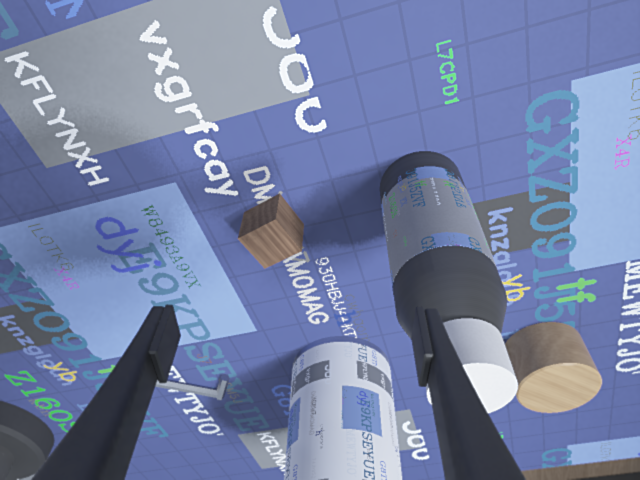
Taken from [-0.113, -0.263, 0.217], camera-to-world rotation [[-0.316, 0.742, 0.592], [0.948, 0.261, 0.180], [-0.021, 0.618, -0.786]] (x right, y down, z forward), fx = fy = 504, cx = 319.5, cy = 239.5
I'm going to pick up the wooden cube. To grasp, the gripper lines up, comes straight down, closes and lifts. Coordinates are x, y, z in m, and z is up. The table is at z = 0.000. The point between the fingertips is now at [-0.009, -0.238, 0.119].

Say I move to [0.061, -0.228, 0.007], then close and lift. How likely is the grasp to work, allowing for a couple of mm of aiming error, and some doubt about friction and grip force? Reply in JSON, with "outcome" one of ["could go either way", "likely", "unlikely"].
{"outcome": "unlikely"}

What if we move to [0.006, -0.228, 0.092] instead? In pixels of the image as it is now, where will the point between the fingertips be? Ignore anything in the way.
[316, 299]

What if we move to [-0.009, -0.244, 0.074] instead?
[286, 222]
